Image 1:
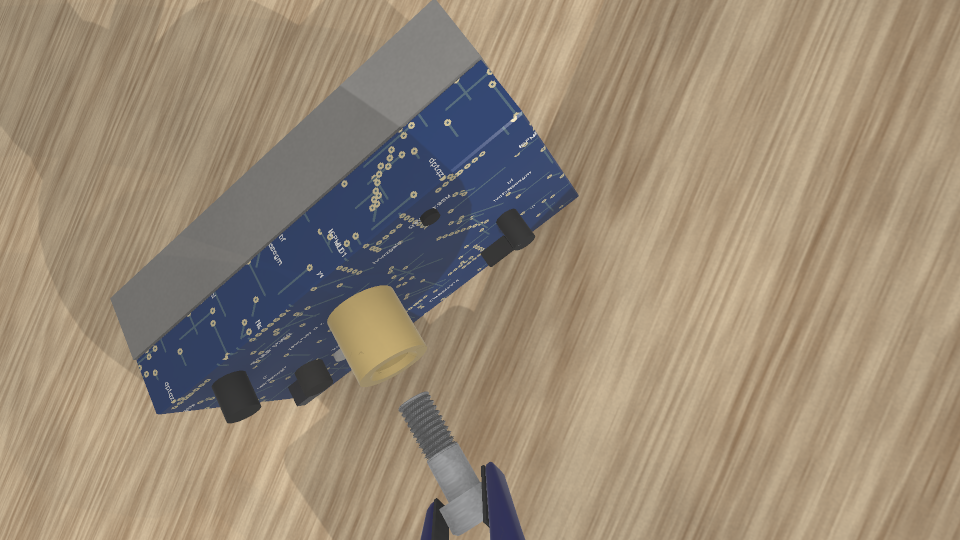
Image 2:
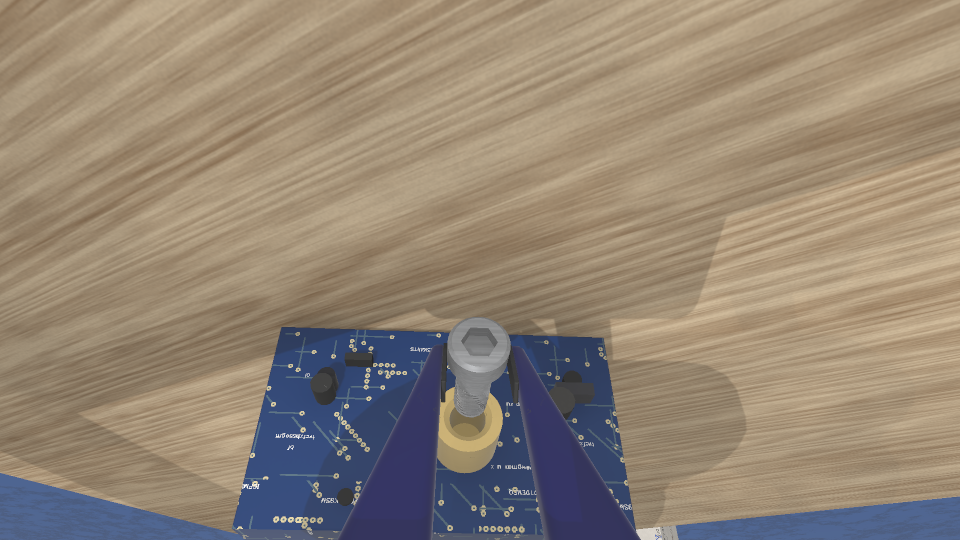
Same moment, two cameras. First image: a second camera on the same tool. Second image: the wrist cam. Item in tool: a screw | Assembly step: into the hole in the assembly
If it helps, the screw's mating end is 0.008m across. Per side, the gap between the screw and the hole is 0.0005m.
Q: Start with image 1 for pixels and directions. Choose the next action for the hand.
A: It's lined up and straight, so guide it straight in.
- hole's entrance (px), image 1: (394, 366)
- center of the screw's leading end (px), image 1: (413, 400)
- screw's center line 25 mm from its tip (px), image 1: (471, 504)
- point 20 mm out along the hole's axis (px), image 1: (437, 444)
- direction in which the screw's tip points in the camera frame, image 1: [-0.52, -0.79, 0.33]
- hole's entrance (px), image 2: (468, 416)
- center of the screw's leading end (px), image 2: (470, 402)
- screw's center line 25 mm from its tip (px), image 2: (478, 350)
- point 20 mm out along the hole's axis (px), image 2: (473, 381)
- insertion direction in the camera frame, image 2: [-0.05, 0.61, 0.79]
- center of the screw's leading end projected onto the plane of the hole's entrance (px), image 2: (468, 416)
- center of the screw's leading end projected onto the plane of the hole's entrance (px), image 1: (394, 366)
